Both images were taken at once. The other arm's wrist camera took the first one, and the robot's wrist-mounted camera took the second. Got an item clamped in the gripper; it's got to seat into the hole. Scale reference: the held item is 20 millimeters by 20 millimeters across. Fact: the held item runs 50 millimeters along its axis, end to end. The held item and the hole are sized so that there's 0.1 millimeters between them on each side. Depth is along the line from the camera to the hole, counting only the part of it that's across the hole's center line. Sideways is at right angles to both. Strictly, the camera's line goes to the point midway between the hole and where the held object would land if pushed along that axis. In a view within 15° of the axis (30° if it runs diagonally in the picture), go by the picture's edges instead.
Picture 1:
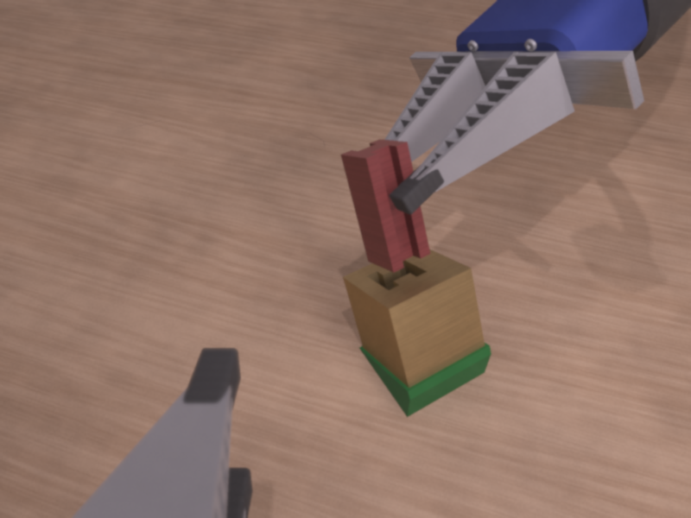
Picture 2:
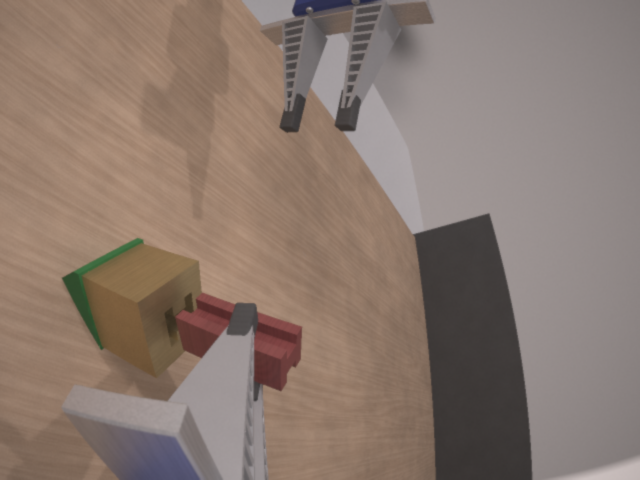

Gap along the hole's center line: 9 mm

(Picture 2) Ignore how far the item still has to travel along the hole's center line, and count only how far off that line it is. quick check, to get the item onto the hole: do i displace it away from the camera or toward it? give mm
away from the camera, 3 mm

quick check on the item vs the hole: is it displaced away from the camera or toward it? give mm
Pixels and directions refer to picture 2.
toward the camera, 3 mm
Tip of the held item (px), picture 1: [398, 257]

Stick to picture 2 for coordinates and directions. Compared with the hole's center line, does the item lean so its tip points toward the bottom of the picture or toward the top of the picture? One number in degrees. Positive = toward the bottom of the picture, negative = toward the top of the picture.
-1

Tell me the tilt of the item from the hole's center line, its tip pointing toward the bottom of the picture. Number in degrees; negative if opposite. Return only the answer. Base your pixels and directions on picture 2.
-1
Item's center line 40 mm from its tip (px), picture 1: [378, 171]
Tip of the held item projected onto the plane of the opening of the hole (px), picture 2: [178, 315]
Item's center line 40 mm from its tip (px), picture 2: [269, 351]

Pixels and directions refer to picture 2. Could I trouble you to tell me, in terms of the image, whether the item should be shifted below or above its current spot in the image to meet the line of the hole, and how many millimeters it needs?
Below, 1 mm

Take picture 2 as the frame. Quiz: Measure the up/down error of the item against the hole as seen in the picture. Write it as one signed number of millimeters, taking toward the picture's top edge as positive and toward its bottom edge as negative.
+1 mm
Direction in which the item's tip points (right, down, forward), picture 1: [0.24, 0.89, 0.39]
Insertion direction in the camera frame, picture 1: [0.25, 0.88, 0.41]
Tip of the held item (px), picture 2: [192, 321]
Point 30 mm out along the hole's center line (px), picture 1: [381, 213]
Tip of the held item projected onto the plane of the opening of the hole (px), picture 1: [402, 274]
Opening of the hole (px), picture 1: [396, 274]
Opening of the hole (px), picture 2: [181, 319]
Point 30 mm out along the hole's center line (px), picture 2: [233, 340]

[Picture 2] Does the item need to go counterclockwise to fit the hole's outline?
No

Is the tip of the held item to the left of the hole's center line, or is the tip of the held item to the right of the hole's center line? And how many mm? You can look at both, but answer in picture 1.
Right, 3 mm

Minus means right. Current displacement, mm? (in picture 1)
-3 mm
